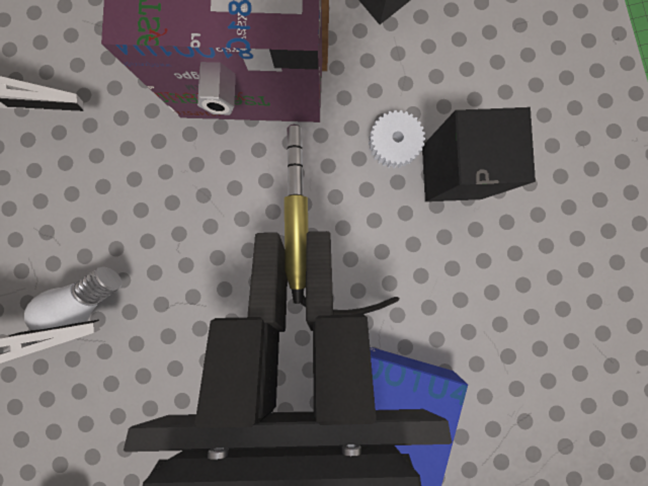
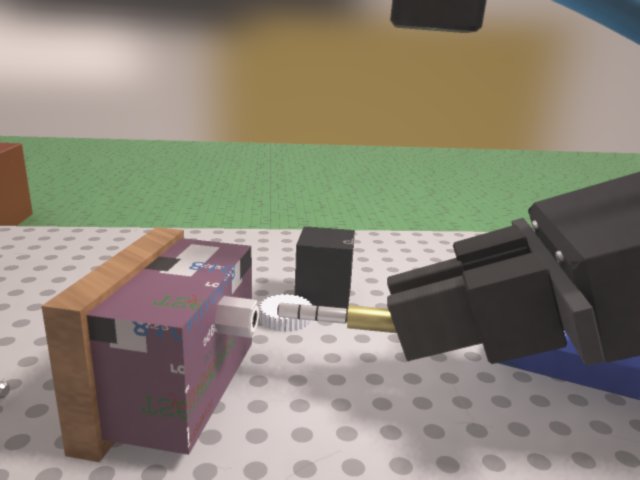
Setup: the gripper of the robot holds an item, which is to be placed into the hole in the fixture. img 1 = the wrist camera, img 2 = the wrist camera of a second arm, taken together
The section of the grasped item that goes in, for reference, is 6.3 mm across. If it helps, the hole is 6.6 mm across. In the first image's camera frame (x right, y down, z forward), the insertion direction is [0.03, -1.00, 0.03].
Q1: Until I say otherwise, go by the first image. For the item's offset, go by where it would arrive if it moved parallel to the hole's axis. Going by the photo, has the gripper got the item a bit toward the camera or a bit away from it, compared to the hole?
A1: A bit away from the camera, 2.9 mm.

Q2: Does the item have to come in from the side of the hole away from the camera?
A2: Yes

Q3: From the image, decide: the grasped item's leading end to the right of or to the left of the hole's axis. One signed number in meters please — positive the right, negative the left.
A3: 0.0304

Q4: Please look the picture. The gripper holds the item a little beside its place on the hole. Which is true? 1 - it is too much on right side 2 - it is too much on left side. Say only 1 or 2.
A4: 1

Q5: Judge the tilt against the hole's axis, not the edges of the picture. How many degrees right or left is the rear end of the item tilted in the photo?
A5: 3° right.

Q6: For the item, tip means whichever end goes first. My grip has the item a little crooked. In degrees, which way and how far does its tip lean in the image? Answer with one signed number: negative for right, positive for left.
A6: 3°
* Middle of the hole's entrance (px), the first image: [215, 107]
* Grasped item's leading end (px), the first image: [294, 126]
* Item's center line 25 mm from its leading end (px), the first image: [295, 186]
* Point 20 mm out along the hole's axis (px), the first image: [213, 159]
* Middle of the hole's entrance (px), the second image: [254, 318]
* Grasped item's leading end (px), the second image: [277, 309]
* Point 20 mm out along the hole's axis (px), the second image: [307, 325]
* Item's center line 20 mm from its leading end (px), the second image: [324, 314]
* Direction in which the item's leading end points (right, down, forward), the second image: [-0.99, -0.08, 0.10]
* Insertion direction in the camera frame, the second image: [-0.98, -0.10, 0.15]
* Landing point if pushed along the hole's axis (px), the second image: [274, 309]
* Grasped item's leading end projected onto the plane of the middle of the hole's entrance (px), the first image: [294, 123]
